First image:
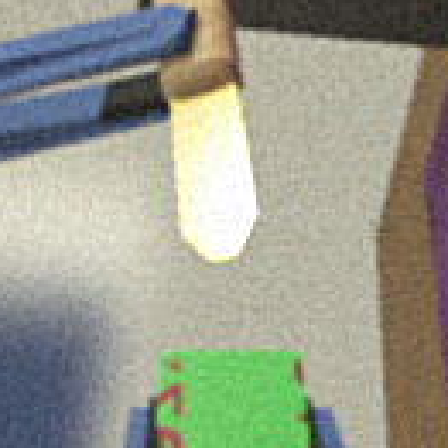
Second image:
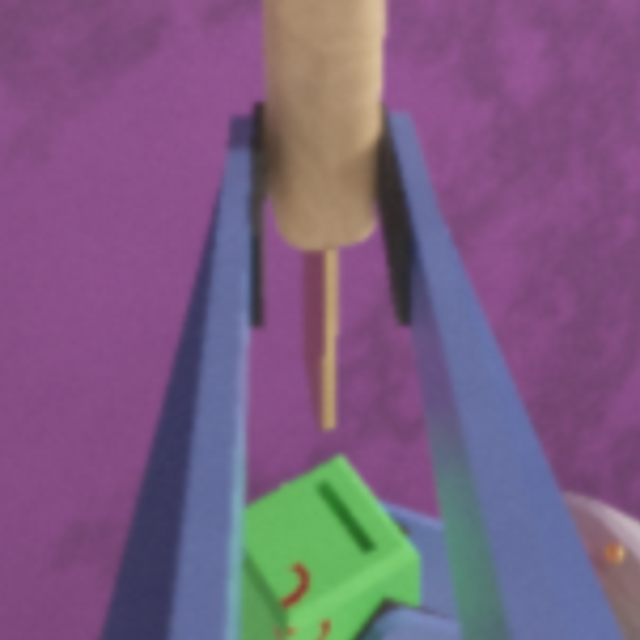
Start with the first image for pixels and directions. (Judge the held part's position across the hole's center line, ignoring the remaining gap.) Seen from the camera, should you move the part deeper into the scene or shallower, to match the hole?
Shallower

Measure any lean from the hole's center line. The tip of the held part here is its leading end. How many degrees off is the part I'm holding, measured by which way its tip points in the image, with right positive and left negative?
5°

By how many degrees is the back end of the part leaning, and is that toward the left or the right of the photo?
5°, toward the left.
